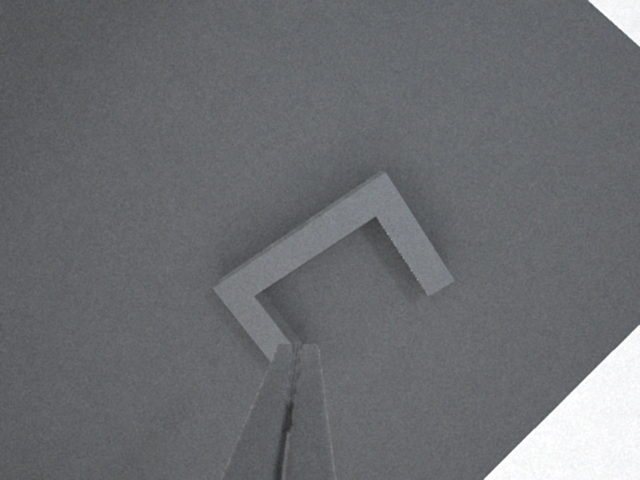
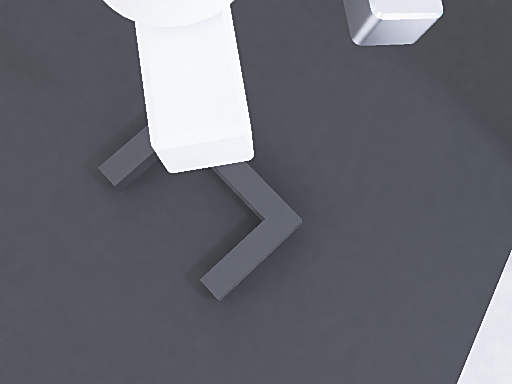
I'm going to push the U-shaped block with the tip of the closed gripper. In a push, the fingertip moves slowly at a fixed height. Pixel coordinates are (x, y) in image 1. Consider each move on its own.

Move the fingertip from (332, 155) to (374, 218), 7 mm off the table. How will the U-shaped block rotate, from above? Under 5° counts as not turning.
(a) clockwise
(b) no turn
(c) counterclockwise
a

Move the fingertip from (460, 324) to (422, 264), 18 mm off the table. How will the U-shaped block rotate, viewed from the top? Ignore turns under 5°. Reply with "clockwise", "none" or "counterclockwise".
counterclockwise

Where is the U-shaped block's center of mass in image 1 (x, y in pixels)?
(322, 266)
